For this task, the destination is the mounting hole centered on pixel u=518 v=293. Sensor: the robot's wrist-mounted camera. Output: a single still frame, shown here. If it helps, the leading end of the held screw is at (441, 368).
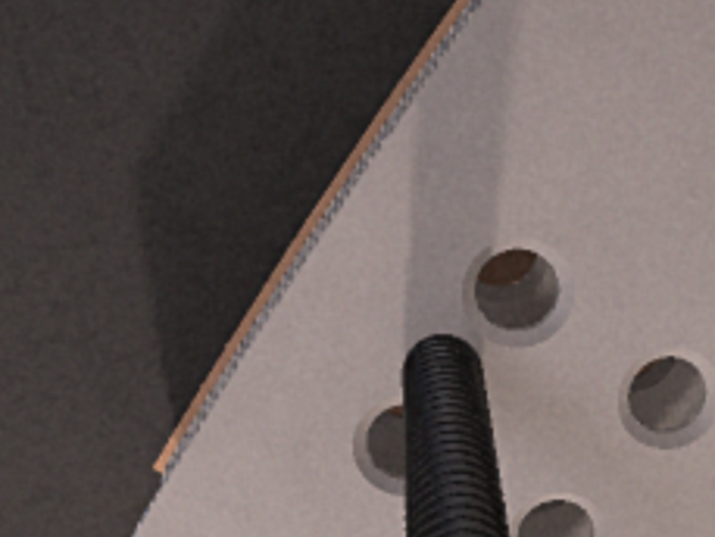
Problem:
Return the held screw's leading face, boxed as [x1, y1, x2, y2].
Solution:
[402, 332, 481, 402]
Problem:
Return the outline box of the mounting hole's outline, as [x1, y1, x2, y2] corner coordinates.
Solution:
[475, 251, 561, 334]
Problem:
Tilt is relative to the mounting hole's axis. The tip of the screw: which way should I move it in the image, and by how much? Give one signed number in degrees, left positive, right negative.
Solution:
2°
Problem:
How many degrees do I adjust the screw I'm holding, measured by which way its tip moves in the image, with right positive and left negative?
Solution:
-2°
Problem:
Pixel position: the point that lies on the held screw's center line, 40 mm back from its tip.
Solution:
(456, 521)
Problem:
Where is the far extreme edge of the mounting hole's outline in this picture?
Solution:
(528, 333)
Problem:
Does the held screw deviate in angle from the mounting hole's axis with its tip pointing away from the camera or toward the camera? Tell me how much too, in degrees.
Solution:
toward, 7°
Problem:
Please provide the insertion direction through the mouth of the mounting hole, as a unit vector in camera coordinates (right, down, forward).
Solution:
[-0.01, -0.44, 0.90]
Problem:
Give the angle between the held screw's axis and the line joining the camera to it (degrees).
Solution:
26°
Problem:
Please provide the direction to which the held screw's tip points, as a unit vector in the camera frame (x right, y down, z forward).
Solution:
[-0.01, -0.56, 0.83]
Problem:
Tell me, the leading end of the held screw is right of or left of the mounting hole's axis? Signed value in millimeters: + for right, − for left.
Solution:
-13.6
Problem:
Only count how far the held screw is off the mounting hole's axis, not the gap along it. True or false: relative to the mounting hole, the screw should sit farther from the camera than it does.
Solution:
False
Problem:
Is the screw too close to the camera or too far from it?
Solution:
Too far
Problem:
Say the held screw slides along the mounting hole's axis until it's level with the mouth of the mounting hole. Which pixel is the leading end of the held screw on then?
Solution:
(441, 366)
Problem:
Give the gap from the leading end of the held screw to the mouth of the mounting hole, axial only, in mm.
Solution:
0.9 mm
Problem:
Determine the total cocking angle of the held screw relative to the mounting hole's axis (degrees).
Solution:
8°
